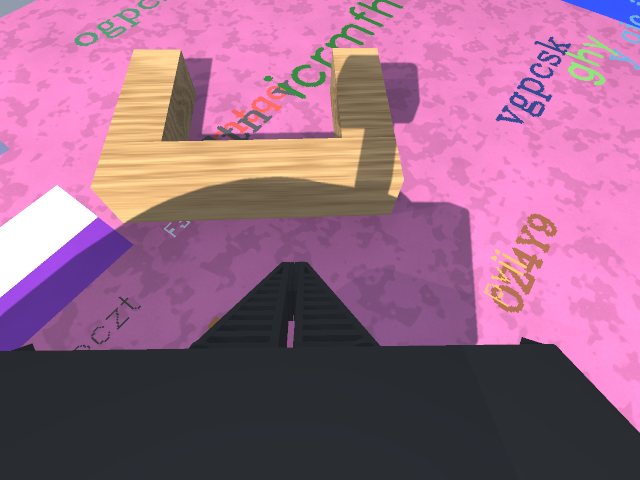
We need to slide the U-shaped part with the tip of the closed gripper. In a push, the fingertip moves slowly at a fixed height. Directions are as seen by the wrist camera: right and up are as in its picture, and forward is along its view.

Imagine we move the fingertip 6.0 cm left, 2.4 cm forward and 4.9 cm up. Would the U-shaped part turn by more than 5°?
Yes

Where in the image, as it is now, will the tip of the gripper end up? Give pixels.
(165, 162)

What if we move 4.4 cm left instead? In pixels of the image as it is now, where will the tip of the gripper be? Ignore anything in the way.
(179, 276)

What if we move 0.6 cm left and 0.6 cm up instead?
(280, 260)
